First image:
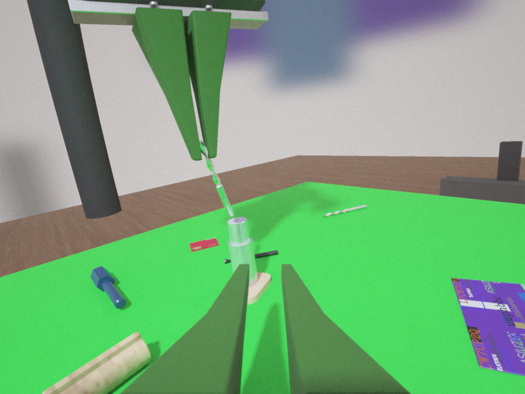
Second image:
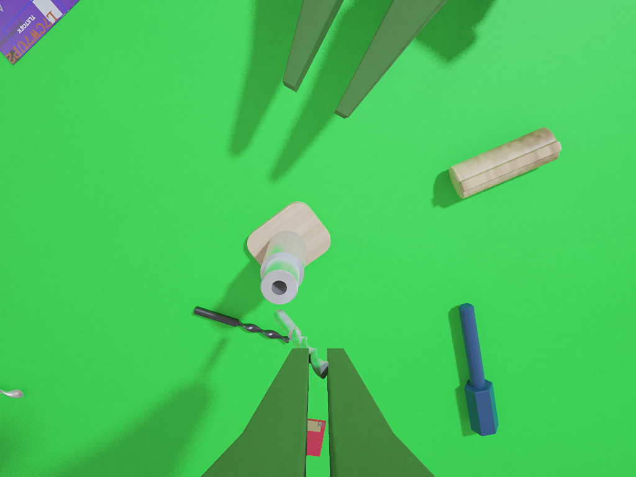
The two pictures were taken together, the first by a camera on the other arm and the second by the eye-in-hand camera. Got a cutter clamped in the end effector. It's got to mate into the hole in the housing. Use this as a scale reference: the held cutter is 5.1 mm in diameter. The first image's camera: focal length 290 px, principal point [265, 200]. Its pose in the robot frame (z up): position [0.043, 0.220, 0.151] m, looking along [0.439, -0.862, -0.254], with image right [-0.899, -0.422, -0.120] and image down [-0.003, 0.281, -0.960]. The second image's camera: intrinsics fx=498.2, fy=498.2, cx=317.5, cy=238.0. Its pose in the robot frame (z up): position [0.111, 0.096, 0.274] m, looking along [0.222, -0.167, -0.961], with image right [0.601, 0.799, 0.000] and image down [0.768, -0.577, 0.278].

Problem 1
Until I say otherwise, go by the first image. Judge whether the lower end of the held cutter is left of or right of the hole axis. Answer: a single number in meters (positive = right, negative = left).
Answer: -0.0038
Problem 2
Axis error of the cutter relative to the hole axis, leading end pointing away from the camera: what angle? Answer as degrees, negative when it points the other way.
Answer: +15.0
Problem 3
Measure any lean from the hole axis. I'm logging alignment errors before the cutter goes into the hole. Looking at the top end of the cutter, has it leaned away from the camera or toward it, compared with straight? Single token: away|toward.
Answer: toward
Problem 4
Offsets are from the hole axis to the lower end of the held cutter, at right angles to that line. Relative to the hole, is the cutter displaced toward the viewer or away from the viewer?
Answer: Away from the viewer
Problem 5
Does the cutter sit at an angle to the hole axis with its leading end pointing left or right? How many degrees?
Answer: Right, 11.6 degrees
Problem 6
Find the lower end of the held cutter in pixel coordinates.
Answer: [231, 215]
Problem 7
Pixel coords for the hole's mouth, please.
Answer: [237, 220]
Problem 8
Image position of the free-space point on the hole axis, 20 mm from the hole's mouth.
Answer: [233, 195]
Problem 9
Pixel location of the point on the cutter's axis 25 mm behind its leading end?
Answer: [220, 190]
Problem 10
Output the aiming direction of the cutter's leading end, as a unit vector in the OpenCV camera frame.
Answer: [0.27, 0.82, 0.51]
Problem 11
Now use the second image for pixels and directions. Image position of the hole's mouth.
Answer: [279, 287]
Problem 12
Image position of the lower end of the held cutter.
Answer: [279, 315]
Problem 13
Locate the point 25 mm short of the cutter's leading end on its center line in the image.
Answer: [292, 331]
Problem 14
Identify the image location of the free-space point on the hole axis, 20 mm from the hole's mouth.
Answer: [275, 307]
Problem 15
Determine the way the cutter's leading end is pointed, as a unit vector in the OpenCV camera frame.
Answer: [-0.27, -0.10, 0.96]
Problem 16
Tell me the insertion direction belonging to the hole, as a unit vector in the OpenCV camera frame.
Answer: [0.00, -0.28, 0.96]
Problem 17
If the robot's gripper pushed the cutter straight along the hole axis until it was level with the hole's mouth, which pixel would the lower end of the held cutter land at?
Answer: [279, 314]
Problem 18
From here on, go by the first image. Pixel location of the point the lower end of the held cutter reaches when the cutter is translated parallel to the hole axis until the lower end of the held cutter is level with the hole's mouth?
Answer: [231, 216]
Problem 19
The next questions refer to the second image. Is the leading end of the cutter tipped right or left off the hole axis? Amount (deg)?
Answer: Left, 13.6 degrees
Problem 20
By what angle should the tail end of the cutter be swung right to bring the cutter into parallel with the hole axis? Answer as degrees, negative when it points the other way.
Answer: -13.6
